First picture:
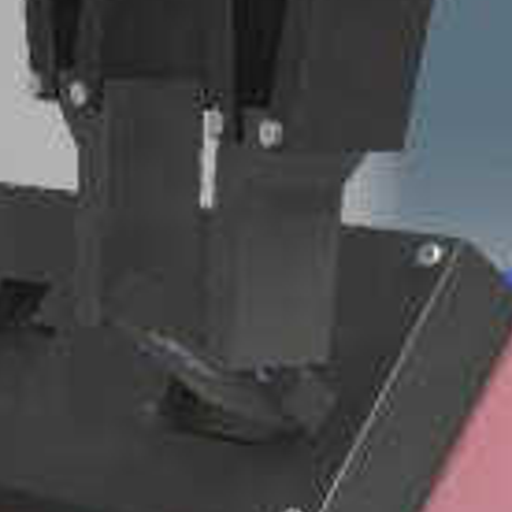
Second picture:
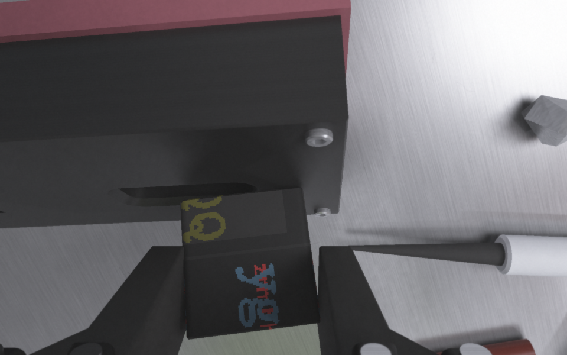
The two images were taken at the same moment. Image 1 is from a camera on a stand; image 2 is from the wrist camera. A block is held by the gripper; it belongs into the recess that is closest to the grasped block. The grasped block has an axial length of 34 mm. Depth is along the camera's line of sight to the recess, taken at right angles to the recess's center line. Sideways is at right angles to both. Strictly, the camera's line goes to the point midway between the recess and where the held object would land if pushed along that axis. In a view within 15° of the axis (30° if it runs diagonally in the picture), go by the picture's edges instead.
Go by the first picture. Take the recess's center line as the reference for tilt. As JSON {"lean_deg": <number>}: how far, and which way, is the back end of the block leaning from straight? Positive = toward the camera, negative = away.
{"lean_deg": 5}

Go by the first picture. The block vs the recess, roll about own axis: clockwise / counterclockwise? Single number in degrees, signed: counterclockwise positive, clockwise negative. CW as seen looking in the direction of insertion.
-6

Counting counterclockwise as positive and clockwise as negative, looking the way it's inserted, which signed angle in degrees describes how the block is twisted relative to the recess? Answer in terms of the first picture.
-6°

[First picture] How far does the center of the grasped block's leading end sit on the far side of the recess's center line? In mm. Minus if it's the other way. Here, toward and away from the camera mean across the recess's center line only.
-14.8
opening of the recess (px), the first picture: (220, 395)
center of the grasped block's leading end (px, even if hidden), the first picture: (270, 397)
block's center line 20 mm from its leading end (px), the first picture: (210, 345)
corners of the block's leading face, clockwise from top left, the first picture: (229, 356), (338, 396), (312, 439), (203, 397)
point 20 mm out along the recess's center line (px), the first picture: (154, 341)
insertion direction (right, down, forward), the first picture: [0.55, 0.48, 0.69]
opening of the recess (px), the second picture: (186, 195)
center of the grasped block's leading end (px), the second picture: (242, 198)
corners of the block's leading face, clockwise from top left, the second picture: (180, 199), (301, 186), (299, 196), (188, 209)
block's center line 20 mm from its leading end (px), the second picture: (249, 273)
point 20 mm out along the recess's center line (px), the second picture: (182, 269)
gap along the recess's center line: 1.7 mm
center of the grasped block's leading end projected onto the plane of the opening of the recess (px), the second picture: (242, 192)
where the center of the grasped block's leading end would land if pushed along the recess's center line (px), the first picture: (275, 401)
